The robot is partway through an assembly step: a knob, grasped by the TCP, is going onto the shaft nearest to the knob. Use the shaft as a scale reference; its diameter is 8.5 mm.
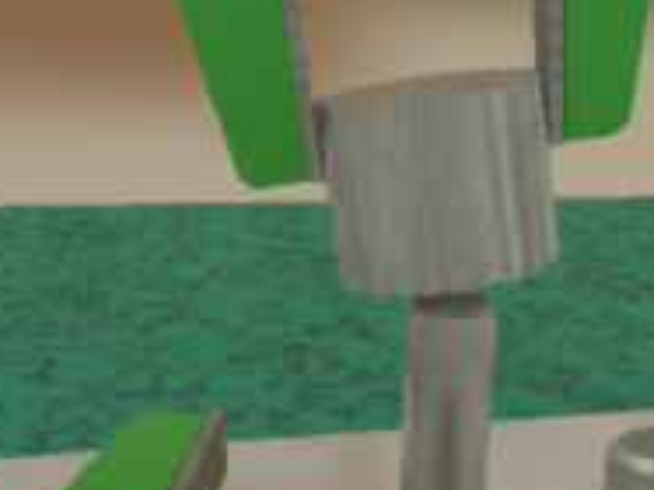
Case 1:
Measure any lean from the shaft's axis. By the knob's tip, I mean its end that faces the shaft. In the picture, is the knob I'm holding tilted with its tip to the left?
No

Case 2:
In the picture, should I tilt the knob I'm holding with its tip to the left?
Yes

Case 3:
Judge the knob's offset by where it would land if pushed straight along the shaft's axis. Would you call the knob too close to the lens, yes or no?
No

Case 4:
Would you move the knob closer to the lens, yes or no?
Yes
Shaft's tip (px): (452, 299)
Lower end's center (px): (450, 264)
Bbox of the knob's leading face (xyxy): [350, 238, 551, 294]
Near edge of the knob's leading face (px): (449, 291)
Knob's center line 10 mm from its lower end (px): (436, 161)
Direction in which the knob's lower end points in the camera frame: [0.13, 0.94, 0.32]
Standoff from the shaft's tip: 3 mm
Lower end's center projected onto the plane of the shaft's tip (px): (449, 293)
